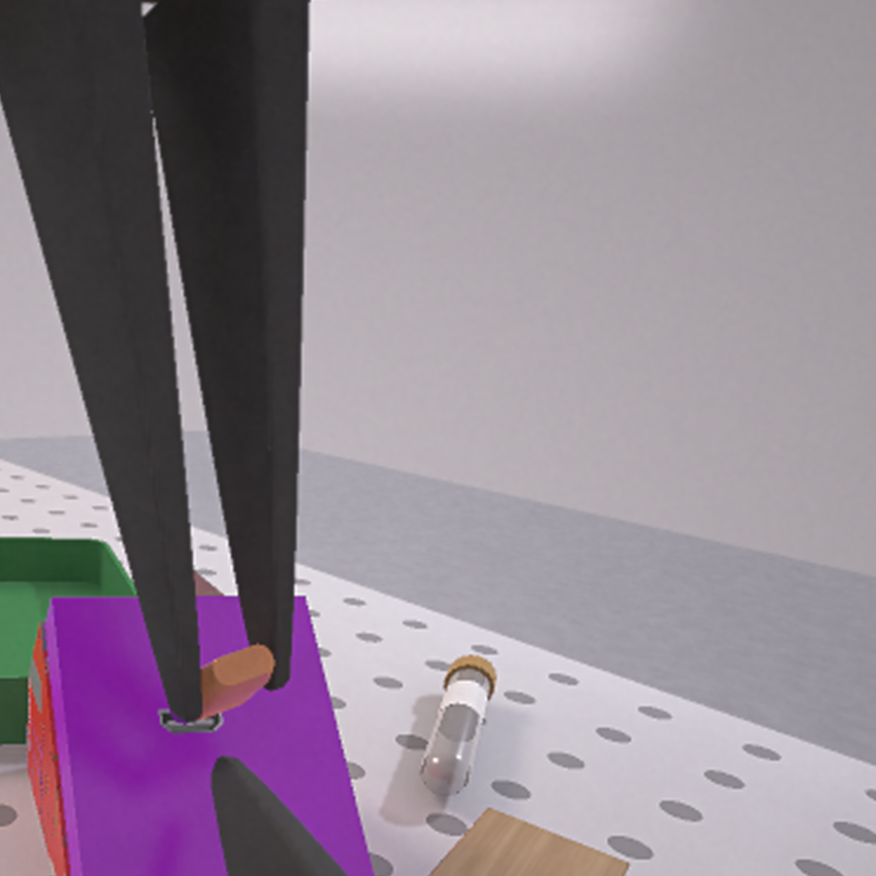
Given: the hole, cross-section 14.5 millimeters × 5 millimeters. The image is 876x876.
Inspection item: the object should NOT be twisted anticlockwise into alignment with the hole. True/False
True
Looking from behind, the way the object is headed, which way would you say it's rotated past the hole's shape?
Counterclockwise.
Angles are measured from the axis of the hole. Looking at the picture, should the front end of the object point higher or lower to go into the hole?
lower
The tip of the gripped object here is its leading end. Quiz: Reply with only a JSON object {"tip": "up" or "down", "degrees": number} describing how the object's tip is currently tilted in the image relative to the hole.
{"tip": "up", "degrees": 5}
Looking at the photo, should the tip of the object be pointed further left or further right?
It should be pointed further right.
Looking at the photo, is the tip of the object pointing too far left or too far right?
It's pointing too far left.
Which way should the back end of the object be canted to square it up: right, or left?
It should be canted left.
